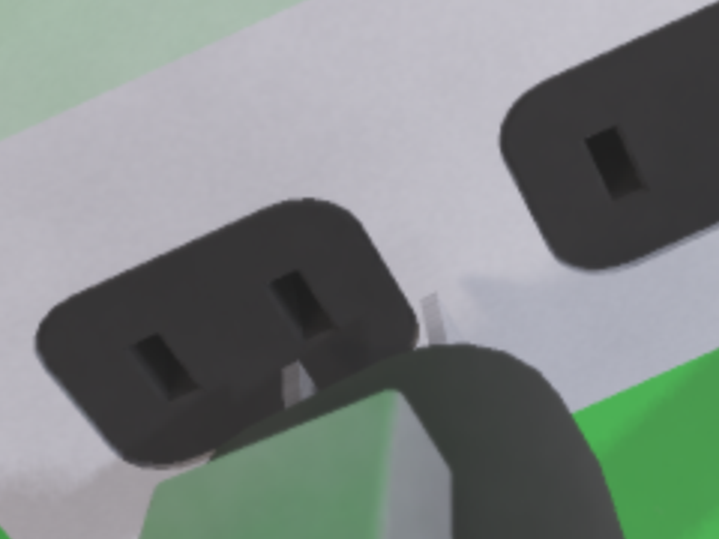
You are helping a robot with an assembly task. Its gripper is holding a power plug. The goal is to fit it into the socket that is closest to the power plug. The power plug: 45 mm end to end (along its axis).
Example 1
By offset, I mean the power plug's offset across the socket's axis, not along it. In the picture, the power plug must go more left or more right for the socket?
More left
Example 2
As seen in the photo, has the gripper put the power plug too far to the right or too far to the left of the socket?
It has put it too far to the right.
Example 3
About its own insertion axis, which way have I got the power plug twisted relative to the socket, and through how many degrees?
Counterclockwise, through 2.8 degrees.
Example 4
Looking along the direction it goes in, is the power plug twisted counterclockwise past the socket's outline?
Yes.
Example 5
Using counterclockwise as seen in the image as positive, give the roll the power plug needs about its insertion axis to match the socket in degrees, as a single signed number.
-2.8
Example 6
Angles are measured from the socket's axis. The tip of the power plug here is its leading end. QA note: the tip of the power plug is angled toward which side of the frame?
Right
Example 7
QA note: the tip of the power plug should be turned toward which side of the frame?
Left
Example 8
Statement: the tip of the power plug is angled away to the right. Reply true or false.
true
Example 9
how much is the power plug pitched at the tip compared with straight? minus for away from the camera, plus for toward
-11.4°
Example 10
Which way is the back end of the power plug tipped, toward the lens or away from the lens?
Toward the lens
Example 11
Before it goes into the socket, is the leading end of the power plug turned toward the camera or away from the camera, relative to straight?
away
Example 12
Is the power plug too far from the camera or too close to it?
Too far from the camera, by 1.2 mm.
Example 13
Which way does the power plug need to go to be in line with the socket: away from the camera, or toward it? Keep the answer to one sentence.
It needs to go toward the camera.
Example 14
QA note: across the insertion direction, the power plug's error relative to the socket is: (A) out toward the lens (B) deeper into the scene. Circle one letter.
B
